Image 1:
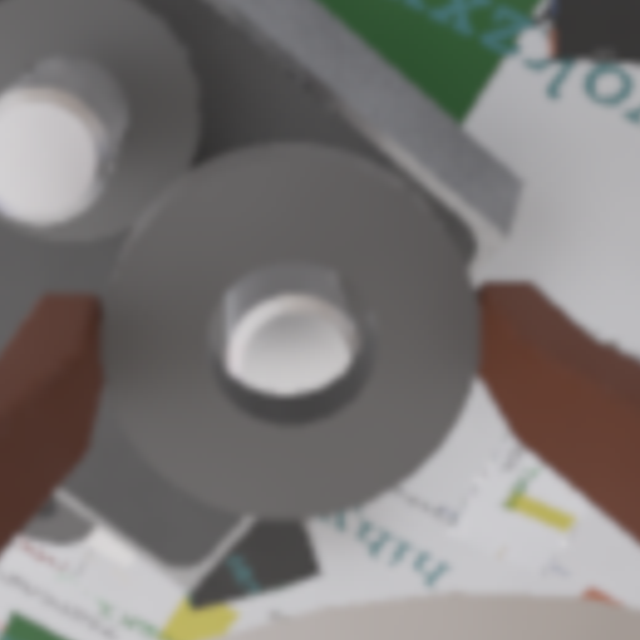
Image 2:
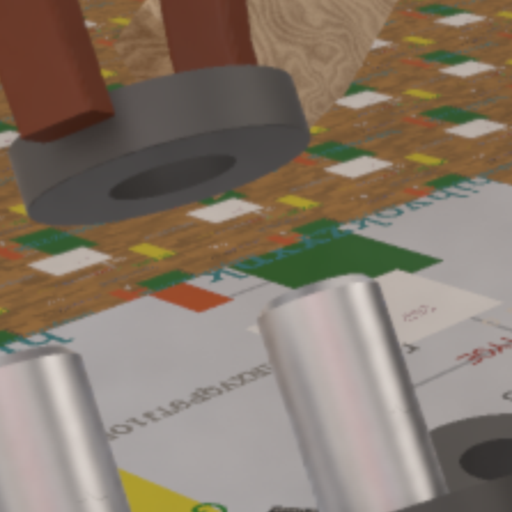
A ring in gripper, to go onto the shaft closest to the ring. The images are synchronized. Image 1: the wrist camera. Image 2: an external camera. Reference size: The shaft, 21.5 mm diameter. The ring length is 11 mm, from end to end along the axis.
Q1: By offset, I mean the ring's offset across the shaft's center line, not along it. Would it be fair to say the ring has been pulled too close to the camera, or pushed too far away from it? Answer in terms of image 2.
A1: pushed

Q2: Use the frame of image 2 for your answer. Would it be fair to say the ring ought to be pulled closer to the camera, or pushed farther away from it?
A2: pulled

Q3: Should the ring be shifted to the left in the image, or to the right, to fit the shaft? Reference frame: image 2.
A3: It should be shifted to the right.

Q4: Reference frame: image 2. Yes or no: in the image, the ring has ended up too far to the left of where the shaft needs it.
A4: Yes

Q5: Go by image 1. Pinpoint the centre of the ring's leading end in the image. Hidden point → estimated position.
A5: (287,317)

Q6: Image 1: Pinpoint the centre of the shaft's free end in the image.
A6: (295,363)

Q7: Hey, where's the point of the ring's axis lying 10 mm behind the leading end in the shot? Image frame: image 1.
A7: (292,342)

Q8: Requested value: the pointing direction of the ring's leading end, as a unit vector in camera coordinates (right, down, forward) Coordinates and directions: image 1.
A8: [-0.06, -0.20, 0.98]

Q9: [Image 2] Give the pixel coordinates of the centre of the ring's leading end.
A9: (173,177)

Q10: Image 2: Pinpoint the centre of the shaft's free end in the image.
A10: (314,291)

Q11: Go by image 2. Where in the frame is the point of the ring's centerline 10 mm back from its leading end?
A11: (155,123)

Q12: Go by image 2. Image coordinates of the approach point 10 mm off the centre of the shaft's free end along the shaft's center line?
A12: (296,236)

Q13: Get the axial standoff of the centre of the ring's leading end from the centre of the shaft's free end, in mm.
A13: 27 mm

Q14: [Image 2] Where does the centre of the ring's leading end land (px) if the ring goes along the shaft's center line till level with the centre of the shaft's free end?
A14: (221,324)

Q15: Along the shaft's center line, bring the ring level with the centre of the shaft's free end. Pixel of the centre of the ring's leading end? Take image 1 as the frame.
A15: (277,262)

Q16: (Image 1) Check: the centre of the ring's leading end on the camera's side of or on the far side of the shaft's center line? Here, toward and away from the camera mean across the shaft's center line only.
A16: camera's side

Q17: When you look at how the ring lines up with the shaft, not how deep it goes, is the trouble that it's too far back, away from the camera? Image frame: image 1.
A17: No
